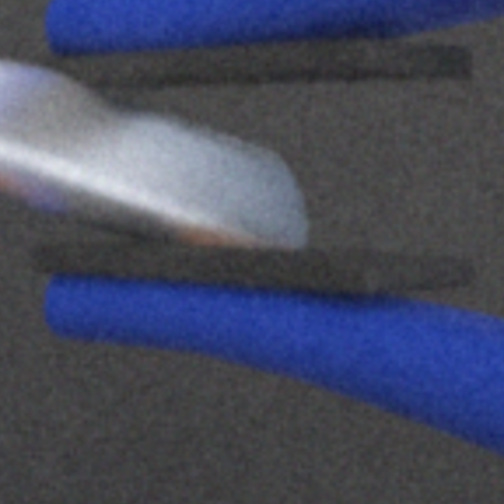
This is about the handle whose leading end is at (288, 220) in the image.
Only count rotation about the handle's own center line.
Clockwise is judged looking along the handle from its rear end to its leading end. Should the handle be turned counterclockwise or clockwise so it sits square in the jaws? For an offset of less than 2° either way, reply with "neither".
Clockwise

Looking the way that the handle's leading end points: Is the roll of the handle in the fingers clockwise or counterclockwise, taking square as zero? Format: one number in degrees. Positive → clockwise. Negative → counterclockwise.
-18
